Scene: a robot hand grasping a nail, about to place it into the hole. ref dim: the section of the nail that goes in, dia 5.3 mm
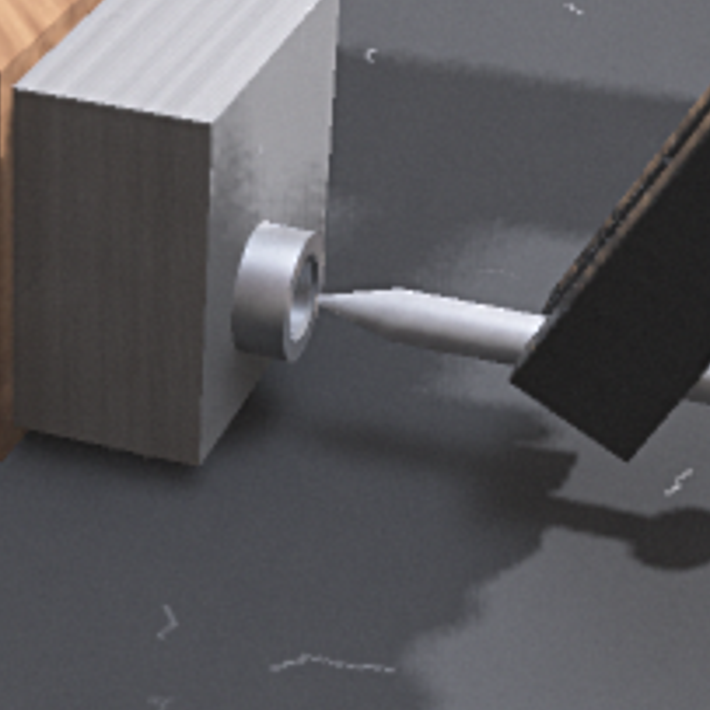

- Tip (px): [317, 300]
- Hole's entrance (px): [304, 297]
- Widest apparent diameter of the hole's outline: 78 px
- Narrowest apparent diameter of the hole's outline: 19 px
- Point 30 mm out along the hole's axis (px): [599, 355]
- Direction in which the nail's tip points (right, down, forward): [-0.94, -0.20, 0.28]
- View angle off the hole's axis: 76°
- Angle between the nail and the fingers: 62°
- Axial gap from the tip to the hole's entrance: 1.4 mm
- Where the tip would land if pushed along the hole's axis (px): [304, 297]
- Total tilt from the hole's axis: 0°
